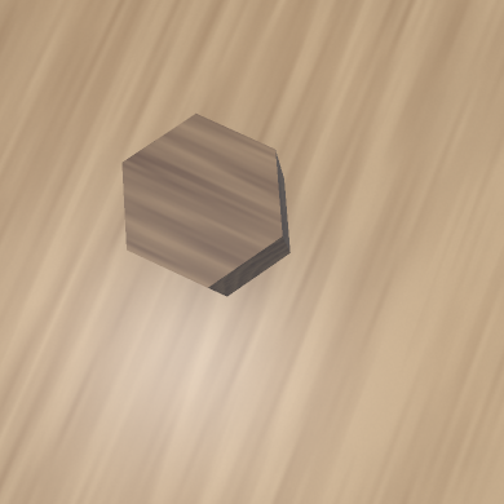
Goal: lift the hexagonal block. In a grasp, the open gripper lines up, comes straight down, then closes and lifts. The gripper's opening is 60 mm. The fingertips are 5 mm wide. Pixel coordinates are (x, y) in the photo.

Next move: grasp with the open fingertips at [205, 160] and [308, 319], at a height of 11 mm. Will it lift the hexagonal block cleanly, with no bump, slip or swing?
No.
